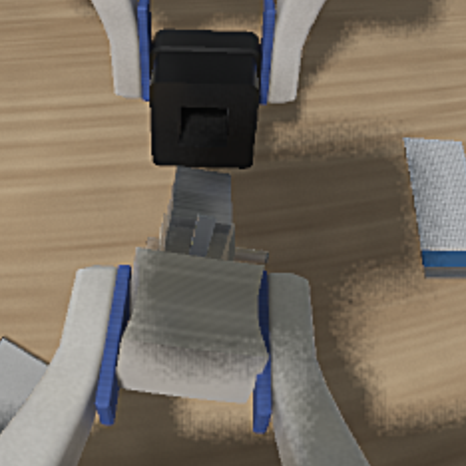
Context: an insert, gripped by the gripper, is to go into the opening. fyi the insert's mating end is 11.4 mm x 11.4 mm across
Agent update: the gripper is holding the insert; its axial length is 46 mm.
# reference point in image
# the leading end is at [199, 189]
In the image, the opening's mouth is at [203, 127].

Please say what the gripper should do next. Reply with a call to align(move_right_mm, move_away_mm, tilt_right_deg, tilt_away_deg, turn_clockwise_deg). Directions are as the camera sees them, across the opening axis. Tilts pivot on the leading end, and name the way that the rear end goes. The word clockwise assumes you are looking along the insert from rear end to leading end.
align(0.0, 0.0, 0, 2, -9)
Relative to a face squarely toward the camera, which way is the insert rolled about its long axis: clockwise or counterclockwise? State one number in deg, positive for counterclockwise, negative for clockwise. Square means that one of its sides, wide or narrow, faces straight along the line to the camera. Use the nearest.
-7.6
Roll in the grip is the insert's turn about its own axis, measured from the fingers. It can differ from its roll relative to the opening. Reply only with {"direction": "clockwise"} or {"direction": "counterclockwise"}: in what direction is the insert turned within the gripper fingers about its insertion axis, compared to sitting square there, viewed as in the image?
{"direction": "clockwise"}
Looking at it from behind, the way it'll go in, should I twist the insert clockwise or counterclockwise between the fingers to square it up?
counterclockwise
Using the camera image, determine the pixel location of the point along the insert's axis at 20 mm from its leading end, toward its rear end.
[195, 258]
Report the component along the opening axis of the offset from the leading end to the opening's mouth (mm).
22 mm
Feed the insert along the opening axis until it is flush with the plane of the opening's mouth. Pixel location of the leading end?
[202, 127]
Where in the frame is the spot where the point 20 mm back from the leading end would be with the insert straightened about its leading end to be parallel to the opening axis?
[194, 260]
